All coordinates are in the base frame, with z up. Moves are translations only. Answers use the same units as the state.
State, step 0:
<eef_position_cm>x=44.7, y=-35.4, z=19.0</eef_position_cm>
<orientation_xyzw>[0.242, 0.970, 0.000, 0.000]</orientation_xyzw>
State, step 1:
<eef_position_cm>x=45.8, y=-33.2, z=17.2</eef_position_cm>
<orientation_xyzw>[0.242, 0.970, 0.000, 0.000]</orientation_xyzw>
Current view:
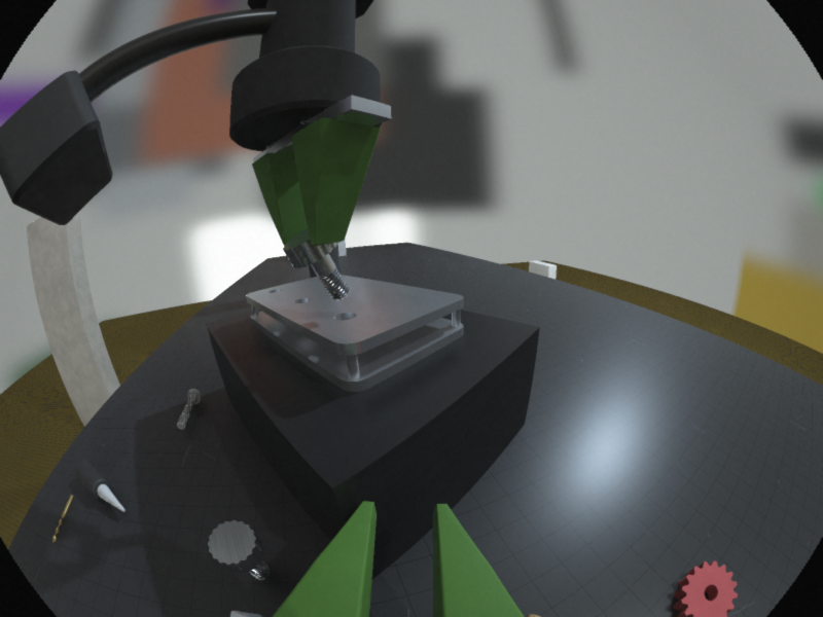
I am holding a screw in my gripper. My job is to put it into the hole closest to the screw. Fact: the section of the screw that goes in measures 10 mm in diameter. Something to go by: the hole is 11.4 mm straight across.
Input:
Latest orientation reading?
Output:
[0.242, 0.970, 0.000, 0.000]
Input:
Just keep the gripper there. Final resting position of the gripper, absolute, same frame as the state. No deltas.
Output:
x=45.8, y=-33.2, z=17.2
